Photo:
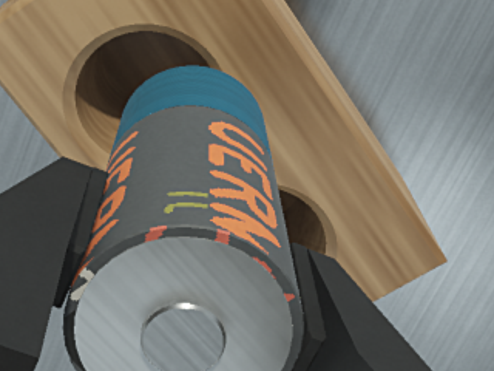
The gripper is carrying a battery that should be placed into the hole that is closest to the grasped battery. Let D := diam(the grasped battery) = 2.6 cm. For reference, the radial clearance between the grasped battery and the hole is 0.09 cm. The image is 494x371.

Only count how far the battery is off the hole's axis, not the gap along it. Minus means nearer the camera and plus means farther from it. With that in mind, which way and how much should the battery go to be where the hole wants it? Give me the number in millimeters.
-0.7 mm

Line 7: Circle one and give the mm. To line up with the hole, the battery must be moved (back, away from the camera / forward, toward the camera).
Forward, toward the camera, 0.7 mm

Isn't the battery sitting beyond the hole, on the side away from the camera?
Yes

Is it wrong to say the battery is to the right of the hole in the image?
No

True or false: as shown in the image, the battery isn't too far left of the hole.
True

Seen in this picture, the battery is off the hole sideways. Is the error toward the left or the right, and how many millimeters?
Toward the right, 9.3 mm
